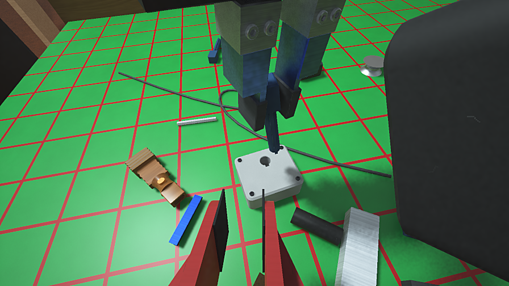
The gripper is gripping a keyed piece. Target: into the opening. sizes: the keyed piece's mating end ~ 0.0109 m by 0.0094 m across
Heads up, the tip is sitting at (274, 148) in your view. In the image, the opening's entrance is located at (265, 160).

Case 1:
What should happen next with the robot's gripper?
Tilt the keyed piece's top 7 degrees to the right, pivoting on its tip. Roll it 7 degrees anticlockwise, as seen from its top. Move the keyed piece 8.0 mm to the left and 7.6 mm further from the camera. Then guide it straight in.

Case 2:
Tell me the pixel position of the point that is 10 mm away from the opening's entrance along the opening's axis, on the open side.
(265, 154)

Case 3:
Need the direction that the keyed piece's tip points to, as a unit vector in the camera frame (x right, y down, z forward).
[0.17, 0.57, 0.81]

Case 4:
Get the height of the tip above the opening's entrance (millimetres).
30.9

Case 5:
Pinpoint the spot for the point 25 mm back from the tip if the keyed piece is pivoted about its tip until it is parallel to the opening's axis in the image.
(276, 128)

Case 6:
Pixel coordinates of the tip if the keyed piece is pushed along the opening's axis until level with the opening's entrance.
(273, 167)

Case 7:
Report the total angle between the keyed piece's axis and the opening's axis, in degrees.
7
